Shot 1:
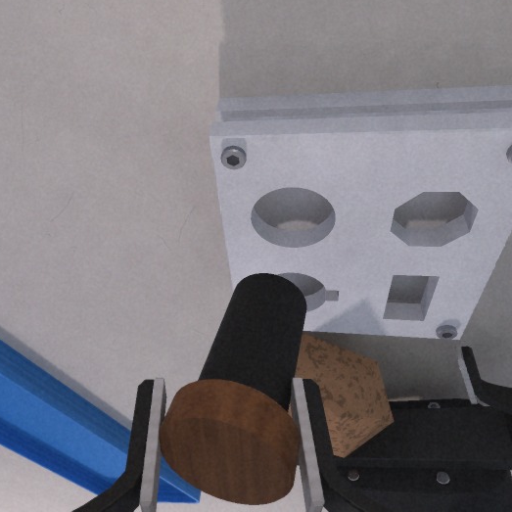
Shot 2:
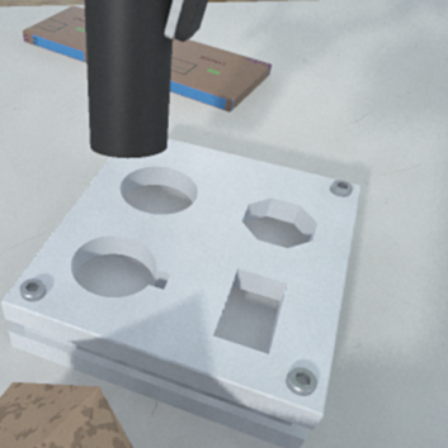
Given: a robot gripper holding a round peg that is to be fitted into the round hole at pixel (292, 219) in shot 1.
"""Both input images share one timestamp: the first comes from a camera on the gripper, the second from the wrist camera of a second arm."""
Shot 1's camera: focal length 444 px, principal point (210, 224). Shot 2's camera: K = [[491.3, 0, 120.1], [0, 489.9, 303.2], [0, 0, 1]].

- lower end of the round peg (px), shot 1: (269, 303)
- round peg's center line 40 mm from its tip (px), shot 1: (228, 444)
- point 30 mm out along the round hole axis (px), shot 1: (289, 313)
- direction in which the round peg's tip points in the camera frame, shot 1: [0.30, -0.50, 0.81]
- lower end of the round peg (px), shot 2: (128, 145)
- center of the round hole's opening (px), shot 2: (158, 189)
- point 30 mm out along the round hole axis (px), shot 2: (168, 87)
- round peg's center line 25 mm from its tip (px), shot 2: (129, 29)
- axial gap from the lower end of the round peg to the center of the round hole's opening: 19 mm
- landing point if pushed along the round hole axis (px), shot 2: (126, 207)
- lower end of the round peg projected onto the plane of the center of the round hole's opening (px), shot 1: (273, 247)
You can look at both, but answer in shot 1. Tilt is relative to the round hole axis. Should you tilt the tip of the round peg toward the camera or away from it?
toward
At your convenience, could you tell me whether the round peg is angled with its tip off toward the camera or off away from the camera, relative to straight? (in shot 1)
Away
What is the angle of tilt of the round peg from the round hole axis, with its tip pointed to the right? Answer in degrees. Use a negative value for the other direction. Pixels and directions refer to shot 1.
7.8
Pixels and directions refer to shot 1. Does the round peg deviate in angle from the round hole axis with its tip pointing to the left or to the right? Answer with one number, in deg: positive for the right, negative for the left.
7.8
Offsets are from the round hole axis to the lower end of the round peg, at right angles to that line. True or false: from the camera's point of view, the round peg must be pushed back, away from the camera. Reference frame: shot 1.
False
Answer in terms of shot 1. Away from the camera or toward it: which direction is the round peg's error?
Away from the camera.
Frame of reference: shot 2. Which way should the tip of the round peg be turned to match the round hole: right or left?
Left
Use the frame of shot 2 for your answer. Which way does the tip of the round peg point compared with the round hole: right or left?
Right
